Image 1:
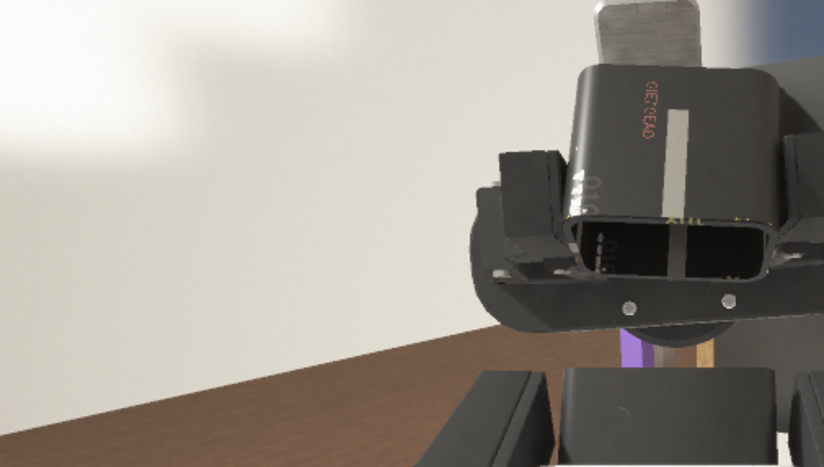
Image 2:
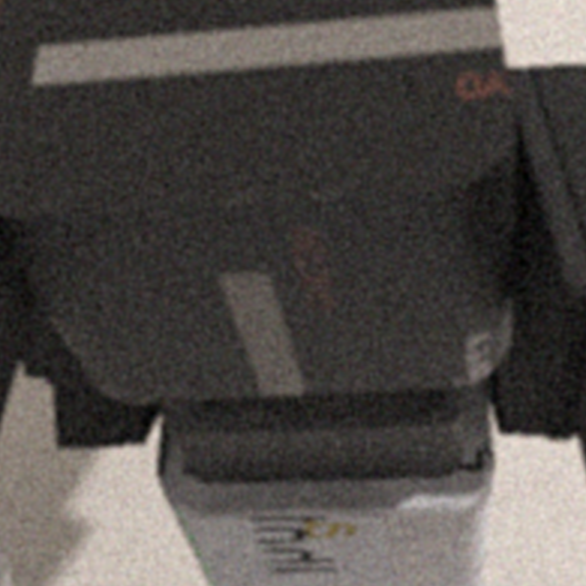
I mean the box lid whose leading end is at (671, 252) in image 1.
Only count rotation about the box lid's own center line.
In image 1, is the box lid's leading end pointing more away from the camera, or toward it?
toward

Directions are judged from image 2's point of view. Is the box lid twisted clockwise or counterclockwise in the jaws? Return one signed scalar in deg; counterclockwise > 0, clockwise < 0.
0
